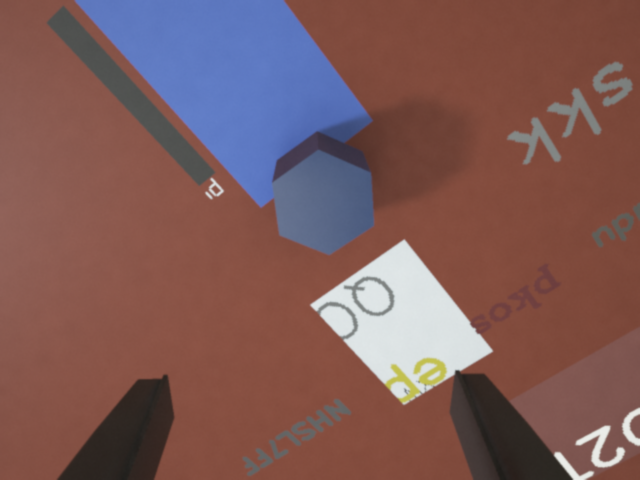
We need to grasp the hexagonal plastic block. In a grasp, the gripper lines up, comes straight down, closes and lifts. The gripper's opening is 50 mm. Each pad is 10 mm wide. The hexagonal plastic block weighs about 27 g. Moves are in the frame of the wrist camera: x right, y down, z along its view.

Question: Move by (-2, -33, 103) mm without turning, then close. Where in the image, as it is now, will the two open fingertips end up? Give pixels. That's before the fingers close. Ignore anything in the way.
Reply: (244, 225) and (376, 224)

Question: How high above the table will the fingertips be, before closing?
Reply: 19 mm

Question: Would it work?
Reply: Yes

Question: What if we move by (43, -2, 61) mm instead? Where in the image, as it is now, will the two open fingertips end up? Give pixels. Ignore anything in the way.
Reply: (376, 325) and (543, 322)

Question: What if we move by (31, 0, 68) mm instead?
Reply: (336, 329) and (495, 326)
